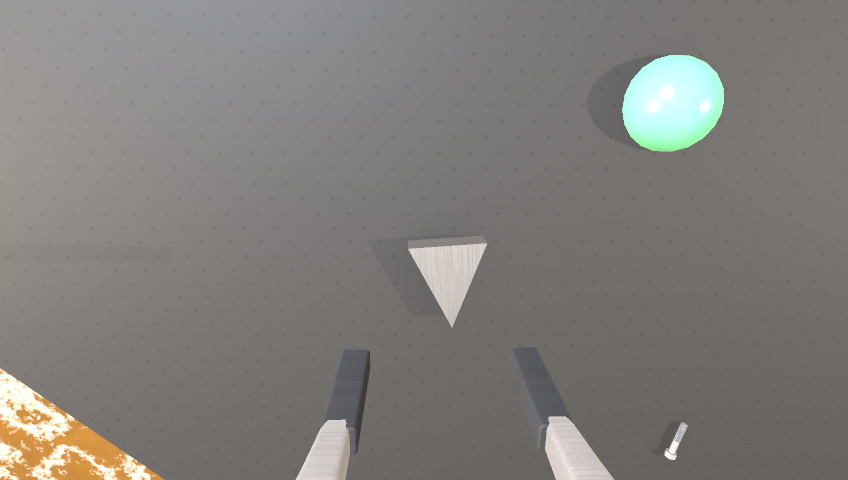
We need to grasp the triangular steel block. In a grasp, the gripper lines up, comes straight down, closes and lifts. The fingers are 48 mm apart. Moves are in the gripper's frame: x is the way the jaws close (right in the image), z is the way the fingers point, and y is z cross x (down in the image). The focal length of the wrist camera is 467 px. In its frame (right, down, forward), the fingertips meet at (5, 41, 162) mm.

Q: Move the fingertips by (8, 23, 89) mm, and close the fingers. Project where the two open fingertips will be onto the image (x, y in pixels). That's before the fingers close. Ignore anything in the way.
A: (399, 307) and (488, 307)

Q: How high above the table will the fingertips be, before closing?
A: 17 mm

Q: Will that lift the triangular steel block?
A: No

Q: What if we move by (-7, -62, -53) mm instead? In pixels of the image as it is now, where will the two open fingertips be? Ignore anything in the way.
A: (304, 228) and (544, 227)

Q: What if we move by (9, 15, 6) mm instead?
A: (396, 386) and (526, 384)

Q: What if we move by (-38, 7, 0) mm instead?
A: (260, 379) and (398, 377)

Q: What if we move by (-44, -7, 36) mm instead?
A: (269, 298) and (385, 297)

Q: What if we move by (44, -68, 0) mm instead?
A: (506, 162) and (661, 162)

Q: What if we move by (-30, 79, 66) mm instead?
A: (328, 425) and (419, 424)

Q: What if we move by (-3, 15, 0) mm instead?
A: (363, 396) and (498, 394)
